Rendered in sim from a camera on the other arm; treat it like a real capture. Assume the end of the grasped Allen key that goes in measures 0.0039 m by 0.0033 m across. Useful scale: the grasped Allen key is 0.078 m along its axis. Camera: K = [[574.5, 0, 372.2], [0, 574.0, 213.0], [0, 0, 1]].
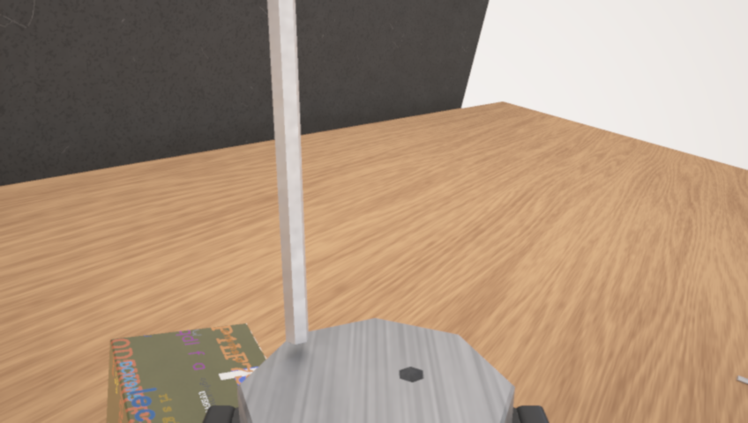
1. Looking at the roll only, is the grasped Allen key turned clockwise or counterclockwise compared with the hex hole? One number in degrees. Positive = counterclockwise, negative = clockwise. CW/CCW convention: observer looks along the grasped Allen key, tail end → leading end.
-2
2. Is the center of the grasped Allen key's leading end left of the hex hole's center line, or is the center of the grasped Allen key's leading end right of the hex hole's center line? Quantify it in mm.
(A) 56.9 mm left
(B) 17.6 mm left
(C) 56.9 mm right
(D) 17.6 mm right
B
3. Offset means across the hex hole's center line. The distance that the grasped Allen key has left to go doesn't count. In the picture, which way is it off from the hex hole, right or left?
left
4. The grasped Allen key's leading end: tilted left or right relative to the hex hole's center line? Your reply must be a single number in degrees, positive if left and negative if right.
0
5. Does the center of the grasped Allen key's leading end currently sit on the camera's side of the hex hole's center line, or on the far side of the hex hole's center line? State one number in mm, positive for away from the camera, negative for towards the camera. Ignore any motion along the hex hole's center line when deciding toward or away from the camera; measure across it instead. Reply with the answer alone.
8.2
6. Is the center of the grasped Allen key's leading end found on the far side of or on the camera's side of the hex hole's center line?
Far side
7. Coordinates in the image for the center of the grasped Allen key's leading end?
(297, 339)
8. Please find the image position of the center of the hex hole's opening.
(411, 374)
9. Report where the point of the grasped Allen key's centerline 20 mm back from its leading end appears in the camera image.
(291, 222)
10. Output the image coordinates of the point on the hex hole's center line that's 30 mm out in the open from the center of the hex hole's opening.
(416, 180)
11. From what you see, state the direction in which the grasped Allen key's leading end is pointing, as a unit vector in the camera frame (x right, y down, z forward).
[0.00, 0.95, 0.32]
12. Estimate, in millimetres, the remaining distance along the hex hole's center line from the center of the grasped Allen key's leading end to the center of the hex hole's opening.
1.5 mm
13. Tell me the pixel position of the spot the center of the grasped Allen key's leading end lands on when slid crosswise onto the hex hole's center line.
(411, 365)
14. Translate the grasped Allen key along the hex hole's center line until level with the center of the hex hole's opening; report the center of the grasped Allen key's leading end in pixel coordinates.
(297, 347)
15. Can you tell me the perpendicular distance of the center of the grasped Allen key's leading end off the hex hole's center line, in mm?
19.4
